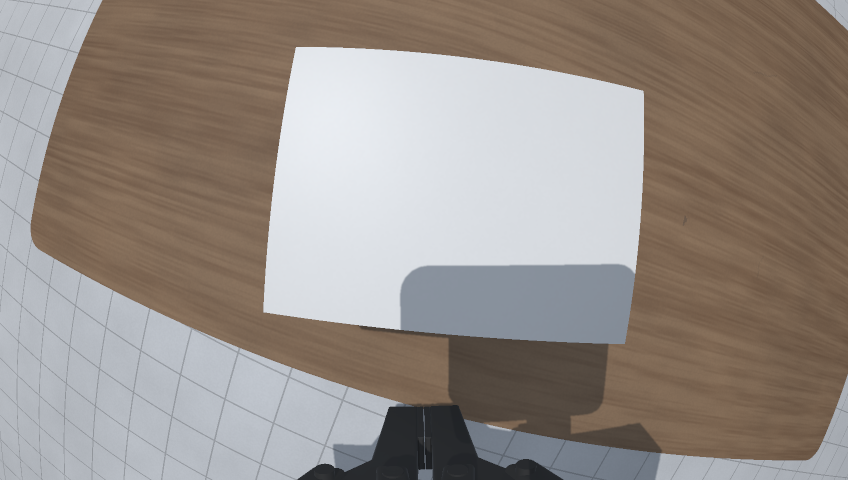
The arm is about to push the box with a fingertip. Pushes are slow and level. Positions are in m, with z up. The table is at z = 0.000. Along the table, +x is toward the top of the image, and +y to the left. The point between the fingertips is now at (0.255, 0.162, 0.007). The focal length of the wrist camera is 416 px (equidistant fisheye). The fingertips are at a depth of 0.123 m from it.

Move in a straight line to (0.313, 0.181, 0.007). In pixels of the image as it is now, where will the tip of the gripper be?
(357, 236)

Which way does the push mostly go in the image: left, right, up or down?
up

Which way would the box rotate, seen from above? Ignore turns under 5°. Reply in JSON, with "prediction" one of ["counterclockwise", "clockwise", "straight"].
{"prediction": "clockwise"}
